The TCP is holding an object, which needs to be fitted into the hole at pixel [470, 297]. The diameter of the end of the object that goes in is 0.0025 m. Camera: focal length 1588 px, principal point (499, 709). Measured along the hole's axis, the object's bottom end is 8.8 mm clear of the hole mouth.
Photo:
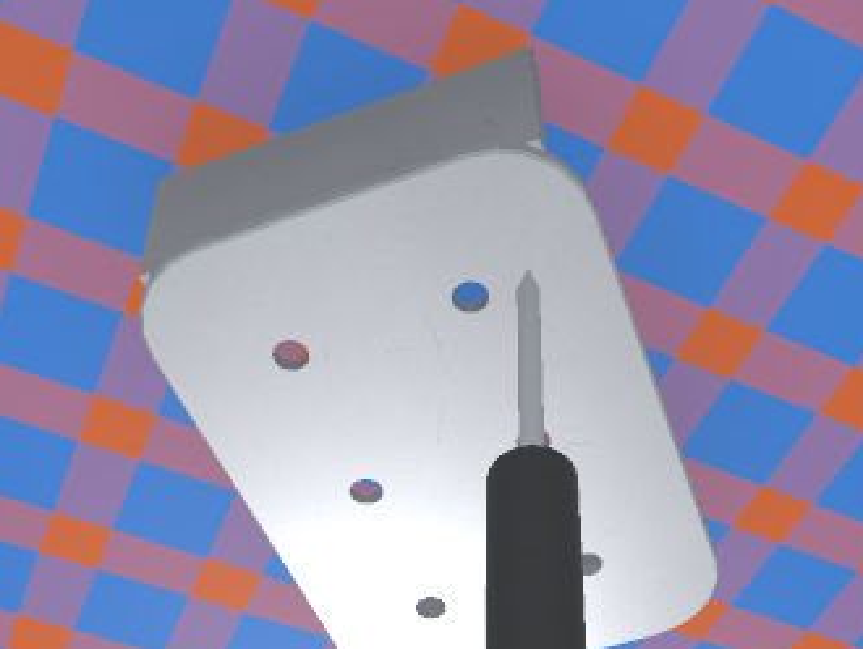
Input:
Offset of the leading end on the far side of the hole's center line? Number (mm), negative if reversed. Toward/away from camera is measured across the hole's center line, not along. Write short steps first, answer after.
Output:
Leading end at (528, 270), hole at (470, 297)
Gap along the axis ≈ 8.8 mm
Pushed straight in, it lands at (524, 227)
Its miss has a component of 66.8 px to the near side
Scale that way ≈ 7.48 px/mm
Offset = 66.8 / 7.48 = 8.9 mm
=> -8.9
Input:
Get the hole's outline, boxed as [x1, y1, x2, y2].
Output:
[451, 281, 489, 313]
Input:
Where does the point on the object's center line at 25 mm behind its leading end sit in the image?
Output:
(531, 413)
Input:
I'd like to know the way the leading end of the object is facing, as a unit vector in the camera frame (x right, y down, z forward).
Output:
[0.00, -0.75, 0.66]
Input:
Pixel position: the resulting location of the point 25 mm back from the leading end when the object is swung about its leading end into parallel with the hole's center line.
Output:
(538, 413)
